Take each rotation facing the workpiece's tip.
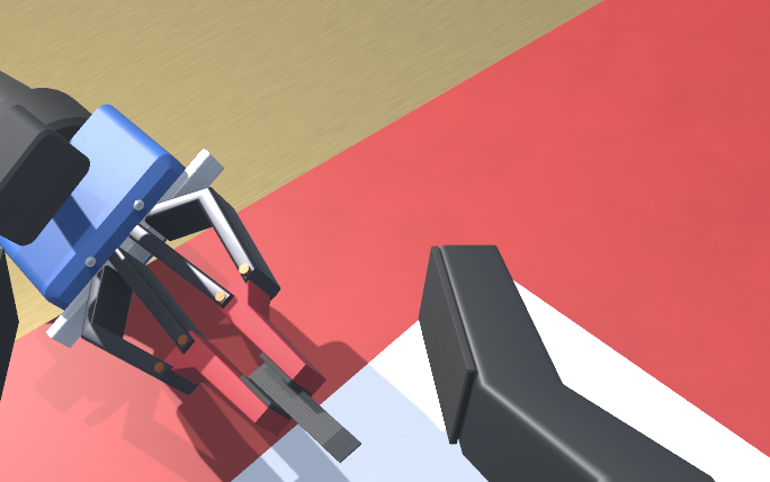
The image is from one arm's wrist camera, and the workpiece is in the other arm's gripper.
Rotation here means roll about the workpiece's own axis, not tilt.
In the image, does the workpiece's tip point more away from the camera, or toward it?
toward

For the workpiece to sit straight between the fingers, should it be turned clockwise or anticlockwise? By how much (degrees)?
20 degrees anticlockwise
